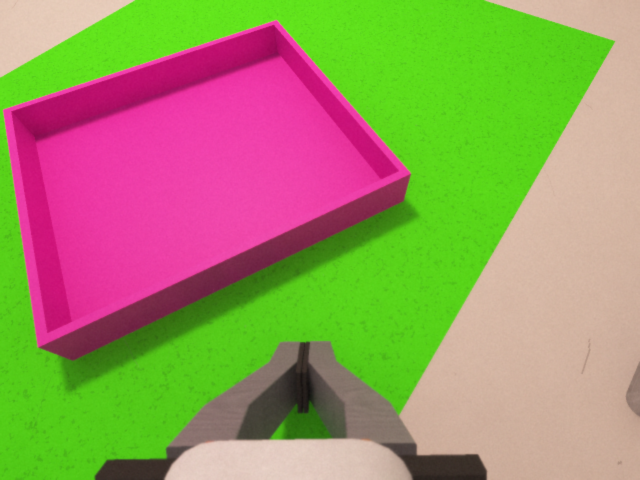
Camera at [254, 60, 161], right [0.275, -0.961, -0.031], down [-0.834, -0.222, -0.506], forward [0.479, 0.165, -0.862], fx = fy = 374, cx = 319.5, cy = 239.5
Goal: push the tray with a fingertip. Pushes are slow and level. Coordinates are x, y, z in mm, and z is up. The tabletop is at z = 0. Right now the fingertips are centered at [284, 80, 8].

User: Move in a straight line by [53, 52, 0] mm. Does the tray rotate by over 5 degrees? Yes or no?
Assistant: No

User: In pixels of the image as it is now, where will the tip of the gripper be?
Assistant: [235, 223]

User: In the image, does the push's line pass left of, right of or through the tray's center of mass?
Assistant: Through it

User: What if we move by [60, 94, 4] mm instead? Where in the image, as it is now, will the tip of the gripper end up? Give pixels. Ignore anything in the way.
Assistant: [164, 190]

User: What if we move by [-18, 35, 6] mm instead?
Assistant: [201, 378]

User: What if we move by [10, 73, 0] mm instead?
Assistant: [156, 291]
